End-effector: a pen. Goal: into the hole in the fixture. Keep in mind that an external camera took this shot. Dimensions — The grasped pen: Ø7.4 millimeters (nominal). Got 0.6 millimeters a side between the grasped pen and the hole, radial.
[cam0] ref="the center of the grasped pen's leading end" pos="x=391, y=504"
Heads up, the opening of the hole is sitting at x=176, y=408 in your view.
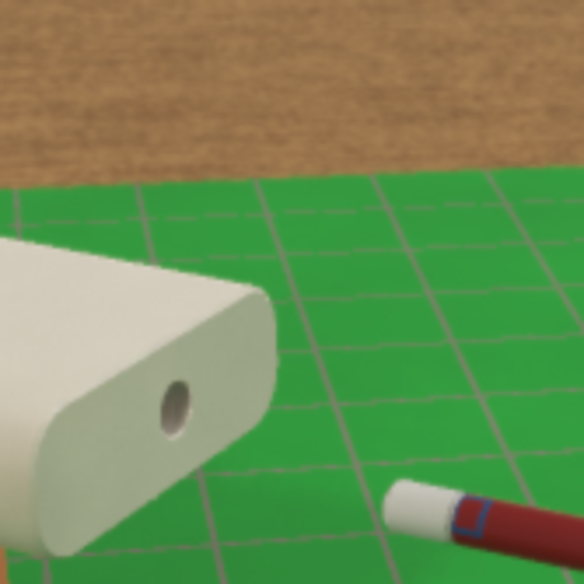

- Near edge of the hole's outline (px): x=162, y=405
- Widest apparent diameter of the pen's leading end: 38 px
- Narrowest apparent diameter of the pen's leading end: 16 px
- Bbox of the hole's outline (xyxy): [161, 380, 191, 437]
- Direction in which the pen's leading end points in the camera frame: [-0.92, -0.20, 0.35]
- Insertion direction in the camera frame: [-0.92, -0.22, 0.34]
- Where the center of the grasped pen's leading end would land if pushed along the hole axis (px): x=124, y=444
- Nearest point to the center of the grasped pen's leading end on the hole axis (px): x=437, y=465

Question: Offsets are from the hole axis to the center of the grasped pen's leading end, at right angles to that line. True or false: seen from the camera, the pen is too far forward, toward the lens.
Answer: True

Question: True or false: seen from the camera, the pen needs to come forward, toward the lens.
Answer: False

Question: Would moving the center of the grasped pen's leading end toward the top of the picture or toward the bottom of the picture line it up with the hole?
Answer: Up

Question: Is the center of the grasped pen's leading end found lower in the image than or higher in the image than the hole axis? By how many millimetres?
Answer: Lower, 7 mm
